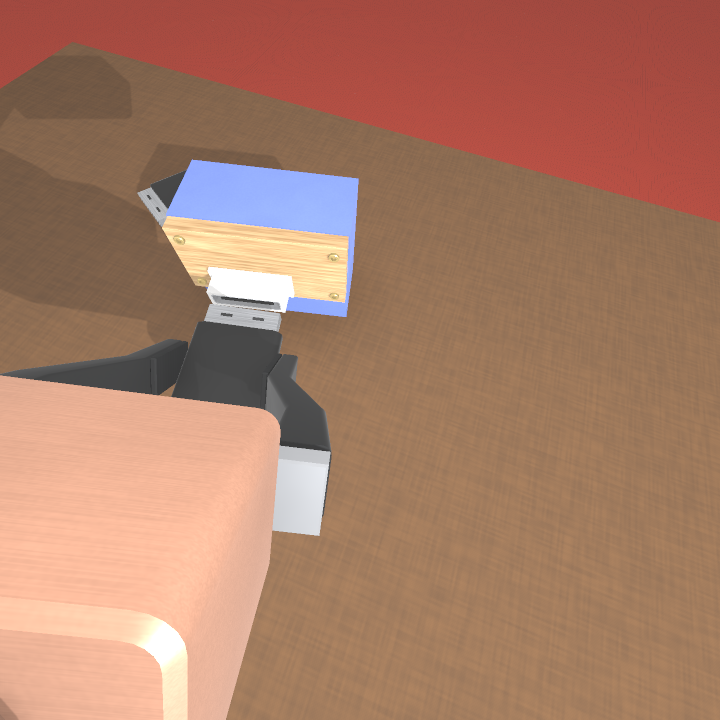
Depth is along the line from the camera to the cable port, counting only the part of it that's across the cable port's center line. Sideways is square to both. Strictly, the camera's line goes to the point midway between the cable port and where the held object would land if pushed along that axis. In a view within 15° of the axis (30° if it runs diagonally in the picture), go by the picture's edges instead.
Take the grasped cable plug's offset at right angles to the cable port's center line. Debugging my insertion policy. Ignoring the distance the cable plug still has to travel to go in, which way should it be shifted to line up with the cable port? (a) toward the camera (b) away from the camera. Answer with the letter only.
b
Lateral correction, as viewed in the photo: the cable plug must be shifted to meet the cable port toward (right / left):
Left
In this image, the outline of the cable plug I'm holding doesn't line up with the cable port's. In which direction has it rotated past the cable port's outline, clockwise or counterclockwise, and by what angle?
Clockwise, 2°.
